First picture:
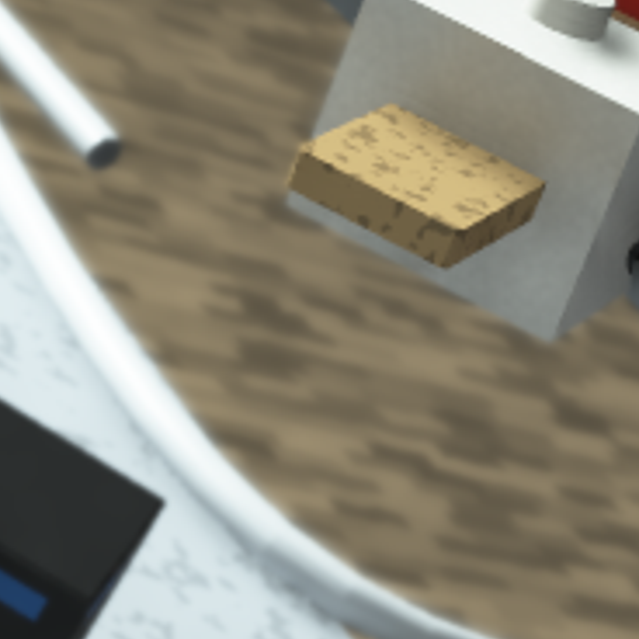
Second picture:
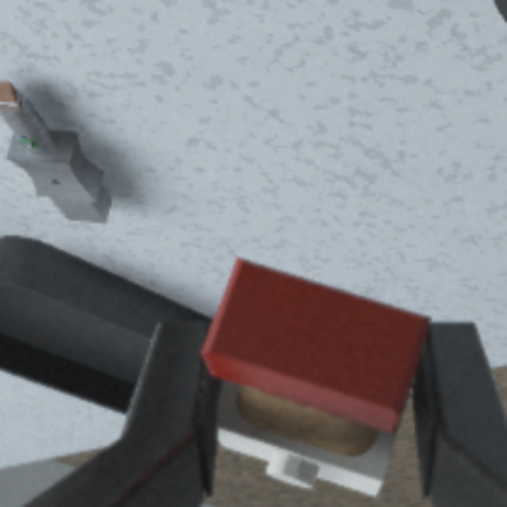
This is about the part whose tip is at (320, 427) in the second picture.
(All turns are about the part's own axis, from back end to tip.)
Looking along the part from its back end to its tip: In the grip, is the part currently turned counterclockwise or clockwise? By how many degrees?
clockwise, 18°
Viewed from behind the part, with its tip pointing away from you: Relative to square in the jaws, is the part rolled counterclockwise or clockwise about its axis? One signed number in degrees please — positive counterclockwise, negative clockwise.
-18
